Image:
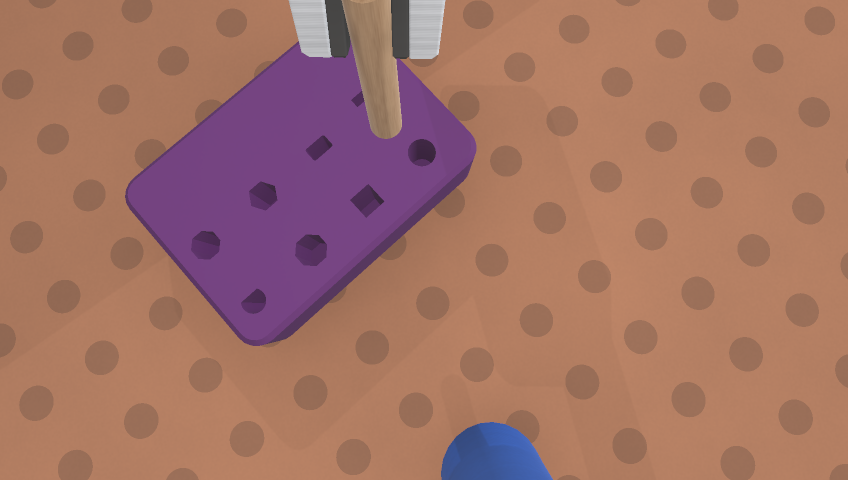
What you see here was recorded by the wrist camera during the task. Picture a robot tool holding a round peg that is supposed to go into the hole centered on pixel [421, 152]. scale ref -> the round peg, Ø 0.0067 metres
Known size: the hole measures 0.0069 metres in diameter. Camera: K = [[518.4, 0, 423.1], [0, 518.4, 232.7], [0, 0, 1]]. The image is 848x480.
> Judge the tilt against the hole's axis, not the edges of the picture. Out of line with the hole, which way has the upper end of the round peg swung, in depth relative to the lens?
Away from the lens

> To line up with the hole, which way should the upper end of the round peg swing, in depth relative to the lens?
Toward the lens

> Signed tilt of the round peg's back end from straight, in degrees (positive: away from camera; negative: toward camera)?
+6°

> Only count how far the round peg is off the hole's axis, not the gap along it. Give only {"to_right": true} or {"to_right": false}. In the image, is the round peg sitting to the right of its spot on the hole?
{"to_right": false}

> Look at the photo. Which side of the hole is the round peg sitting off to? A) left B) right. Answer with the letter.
A

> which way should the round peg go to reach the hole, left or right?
right

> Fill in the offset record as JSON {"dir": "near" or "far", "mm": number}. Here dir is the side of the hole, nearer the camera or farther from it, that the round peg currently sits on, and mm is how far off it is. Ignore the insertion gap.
{"dir": "far", "mm": 0.8}

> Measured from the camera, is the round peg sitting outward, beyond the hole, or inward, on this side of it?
Outward

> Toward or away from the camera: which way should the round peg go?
Toward the camera
